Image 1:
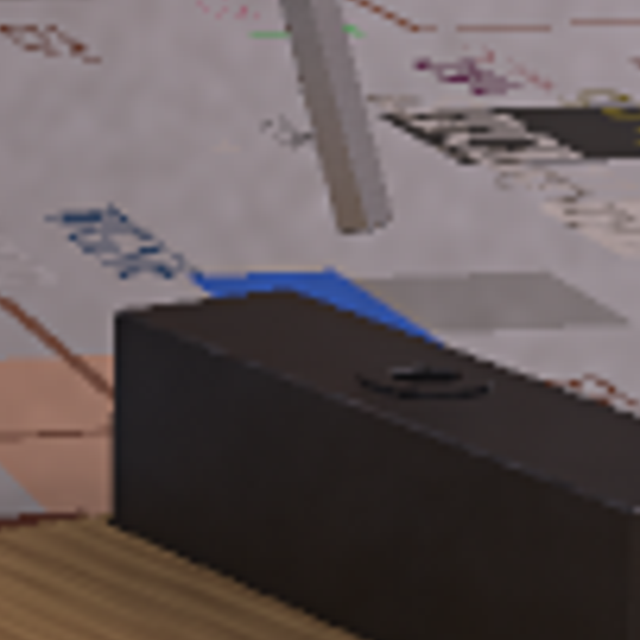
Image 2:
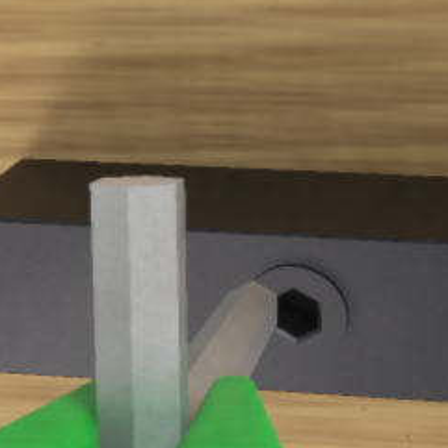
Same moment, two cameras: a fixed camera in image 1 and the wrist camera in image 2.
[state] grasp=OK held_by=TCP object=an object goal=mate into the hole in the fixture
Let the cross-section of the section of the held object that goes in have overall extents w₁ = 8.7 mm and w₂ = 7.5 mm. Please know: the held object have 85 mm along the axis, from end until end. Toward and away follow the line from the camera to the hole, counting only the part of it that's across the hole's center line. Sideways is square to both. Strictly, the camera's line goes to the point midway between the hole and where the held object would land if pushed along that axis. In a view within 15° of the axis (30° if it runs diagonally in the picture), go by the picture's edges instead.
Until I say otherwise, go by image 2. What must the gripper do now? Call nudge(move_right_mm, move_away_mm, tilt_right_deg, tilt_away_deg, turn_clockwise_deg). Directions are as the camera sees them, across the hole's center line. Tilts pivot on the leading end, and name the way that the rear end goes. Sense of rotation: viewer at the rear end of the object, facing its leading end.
nudge(6.5, 9.7, -1, 16, 0)
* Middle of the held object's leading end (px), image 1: (365, 225)
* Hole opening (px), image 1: (426, 374)
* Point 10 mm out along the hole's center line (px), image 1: (428, 302)
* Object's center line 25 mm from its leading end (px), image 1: (320, 46)
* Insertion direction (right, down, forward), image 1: [-0.03, 0.99, 0.11]
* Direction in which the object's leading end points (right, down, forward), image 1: [0.25, 0.96, 0.11]
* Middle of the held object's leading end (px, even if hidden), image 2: (252, 307)
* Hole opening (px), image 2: (294, 315)
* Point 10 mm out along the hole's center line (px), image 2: (280, 341)
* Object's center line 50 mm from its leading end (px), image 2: (199, 394)
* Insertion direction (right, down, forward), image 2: [0.15, -0.38, 0.91]
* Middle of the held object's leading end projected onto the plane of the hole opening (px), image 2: (287, 252)
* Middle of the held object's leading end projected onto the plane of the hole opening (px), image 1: (359, 386)
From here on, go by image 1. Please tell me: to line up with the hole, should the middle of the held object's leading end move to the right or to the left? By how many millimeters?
Right, 9 mm
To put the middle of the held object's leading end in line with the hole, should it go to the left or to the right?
Right
